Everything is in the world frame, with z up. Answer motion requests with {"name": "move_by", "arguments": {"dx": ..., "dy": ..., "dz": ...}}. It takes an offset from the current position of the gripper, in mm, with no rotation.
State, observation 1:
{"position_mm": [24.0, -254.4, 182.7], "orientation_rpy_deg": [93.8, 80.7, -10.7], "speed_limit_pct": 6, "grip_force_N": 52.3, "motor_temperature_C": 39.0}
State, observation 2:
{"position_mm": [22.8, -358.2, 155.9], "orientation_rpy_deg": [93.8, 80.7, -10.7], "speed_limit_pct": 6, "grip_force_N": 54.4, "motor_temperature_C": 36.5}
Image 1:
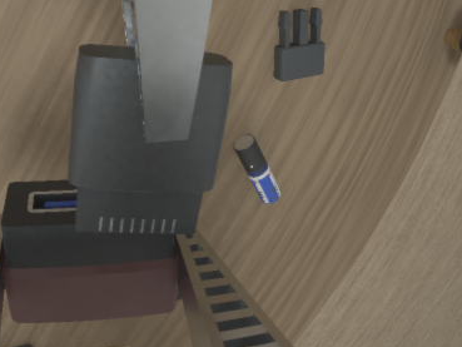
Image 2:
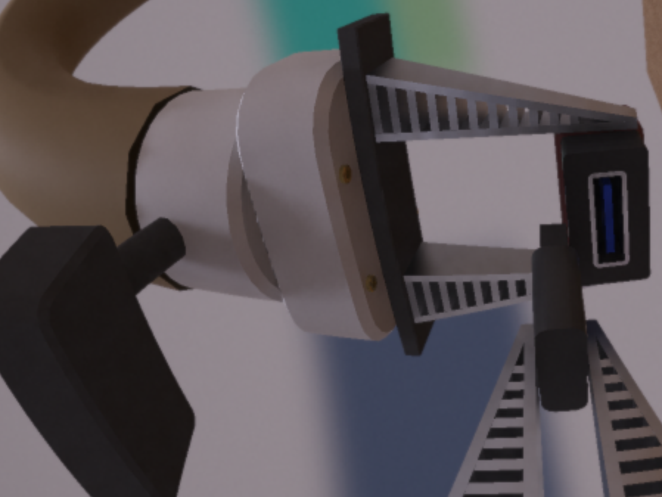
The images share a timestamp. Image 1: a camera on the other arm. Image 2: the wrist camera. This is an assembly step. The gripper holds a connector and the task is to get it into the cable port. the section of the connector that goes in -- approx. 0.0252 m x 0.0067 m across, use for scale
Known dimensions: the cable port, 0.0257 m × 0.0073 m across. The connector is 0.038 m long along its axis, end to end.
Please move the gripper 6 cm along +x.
{"name": "move_by", "arguments": {"dx": 60.0, "dy": 0.0, "dz": 0.0}}
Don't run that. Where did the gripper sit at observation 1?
[24.0, -254.4, 182.7]
